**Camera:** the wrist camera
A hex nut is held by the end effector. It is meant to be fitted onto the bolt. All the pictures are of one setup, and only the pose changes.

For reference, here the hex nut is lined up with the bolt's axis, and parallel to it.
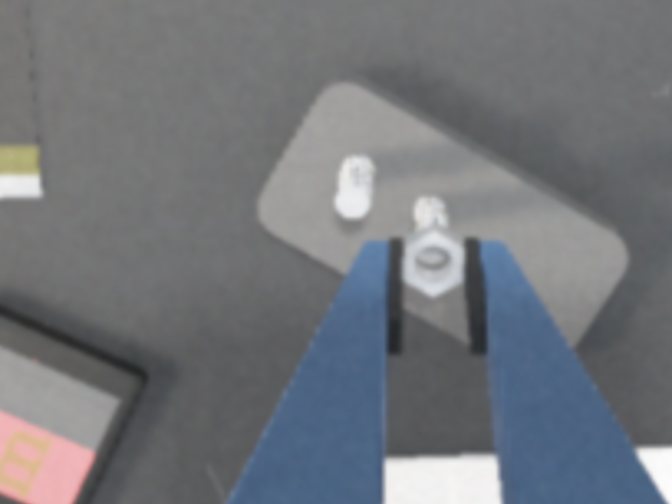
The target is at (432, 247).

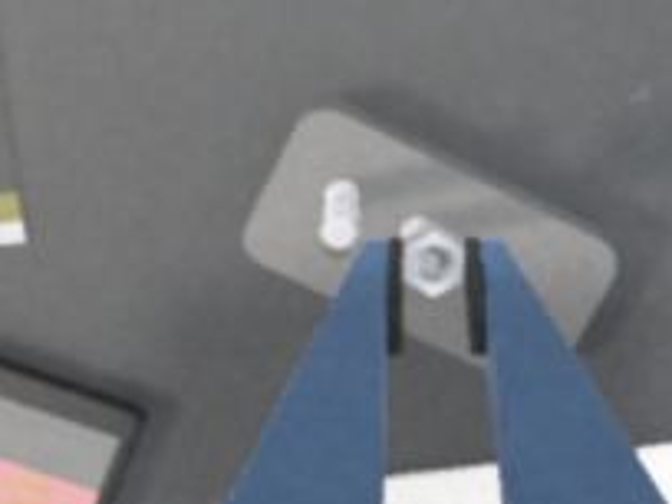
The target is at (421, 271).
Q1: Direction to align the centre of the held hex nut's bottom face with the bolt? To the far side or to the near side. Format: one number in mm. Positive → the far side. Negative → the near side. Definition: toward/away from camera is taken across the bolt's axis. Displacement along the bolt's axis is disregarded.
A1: 4

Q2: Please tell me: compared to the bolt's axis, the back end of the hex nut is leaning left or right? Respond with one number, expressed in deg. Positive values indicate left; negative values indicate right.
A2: 2
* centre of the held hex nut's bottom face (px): (433, 253)
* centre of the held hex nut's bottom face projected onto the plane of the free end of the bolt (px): (432, 249)

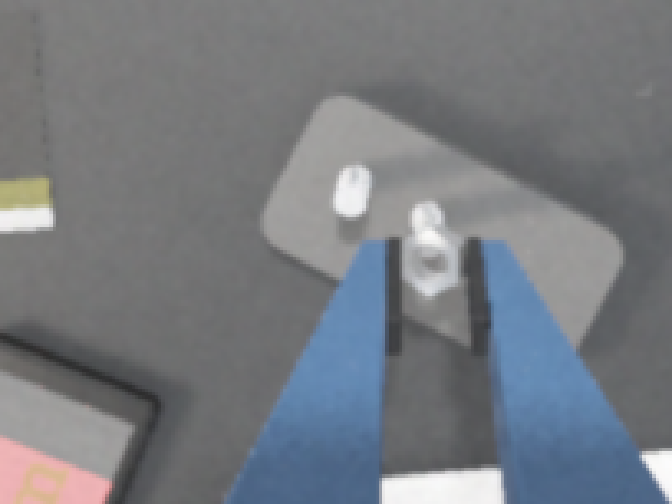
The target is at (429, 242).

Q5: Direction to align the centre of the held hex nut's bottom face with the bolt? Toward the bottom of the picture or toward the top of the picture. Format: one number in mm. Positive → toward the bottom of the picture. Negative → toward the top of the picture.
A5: 0

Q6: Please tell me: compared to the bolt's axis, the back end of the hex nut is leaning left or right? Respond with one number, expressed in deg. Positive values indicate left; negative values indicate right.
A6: 19
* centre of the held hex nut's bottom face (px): (438, 254)
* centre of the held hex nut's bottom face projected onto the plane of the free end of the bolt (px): (436, 241)

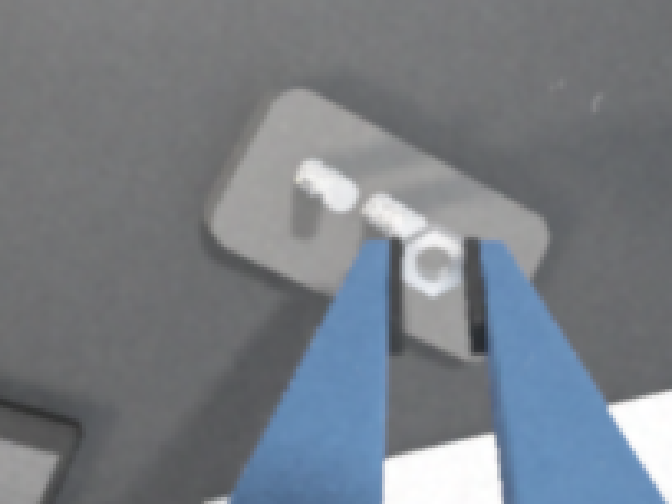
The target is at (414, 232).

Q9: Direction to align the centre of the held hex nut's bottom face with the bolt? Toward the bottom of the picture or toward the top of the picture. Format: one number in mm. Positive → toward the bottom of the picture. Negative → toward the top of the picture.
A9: -1
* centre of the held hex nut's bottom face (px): (433, 253)
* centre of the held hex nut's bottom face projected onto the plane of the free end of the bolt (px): (408, 236)

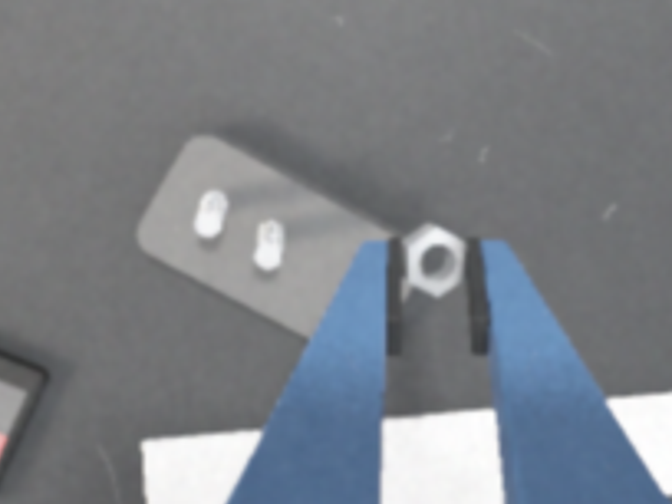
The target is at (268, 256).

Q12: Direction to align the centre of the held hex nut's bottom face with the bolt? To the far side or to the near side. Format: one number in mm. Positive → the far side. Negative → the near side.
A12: 17
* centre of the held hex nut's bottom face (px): (428, 256)
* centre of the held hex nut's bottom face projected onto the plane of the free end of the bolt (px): (392, 168)

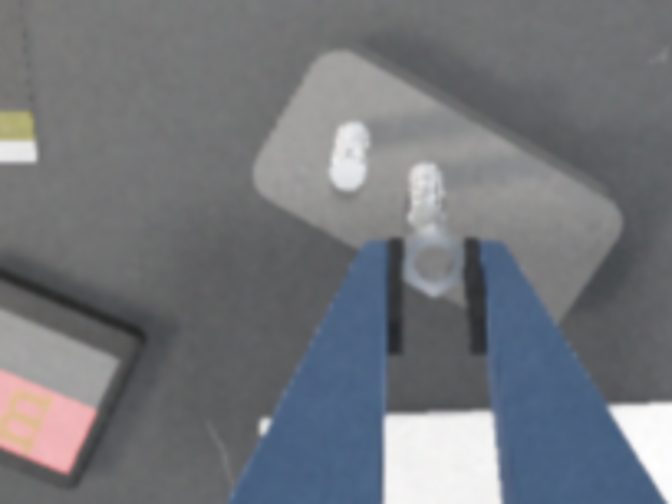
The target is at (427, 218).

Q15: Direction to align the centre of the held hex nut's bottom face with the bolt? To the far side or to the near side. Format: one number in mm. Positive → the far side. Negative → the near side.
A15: -5

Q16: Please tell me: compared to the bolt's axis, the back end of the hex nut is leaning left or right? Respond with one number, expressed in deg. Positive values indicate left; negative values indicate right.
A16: -1
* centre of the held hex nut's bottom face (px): (433, 253)
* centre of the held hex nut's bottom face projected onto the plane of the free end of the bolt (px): (432, 243)

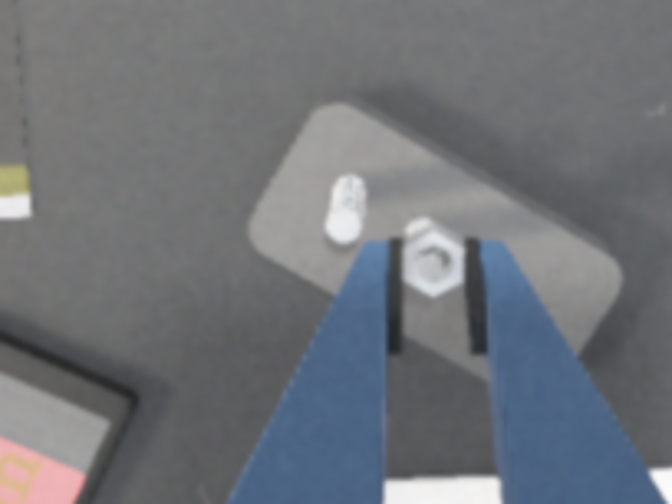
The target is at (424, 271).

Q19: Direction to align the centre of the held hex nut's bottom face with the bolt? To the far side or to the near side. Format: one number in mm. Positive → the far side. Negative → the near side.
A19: 3

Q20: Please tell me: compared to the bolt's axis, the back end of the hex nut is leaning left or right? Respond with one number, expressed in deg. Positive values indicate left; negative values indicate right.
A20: 2
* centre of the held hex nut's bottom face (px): (433, 253)
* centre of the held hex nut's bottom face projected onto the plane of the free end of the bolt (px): (433, 252)
